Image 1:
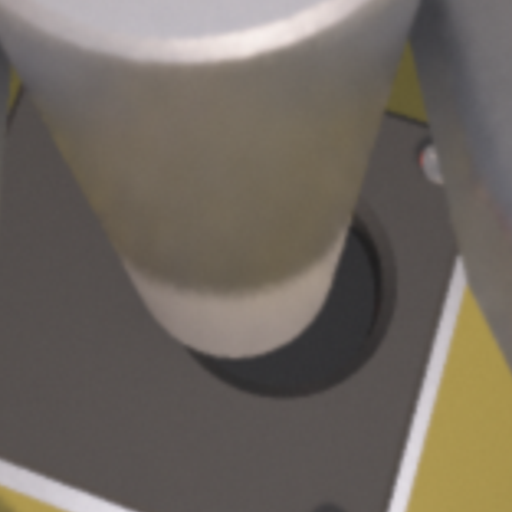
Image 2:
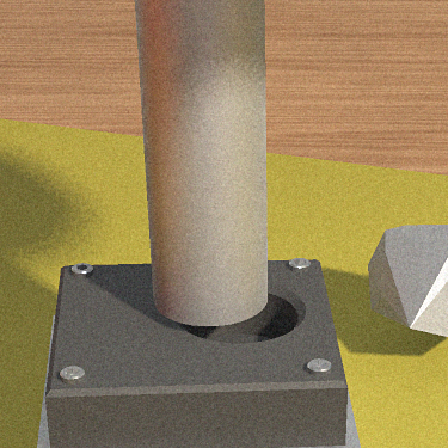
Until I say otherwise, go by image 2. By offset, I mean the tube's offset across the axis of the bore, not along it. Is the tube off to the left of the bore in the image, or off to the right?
It's off to the left.
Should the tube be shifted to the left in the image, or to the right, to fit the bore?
It should be shifted to the right.
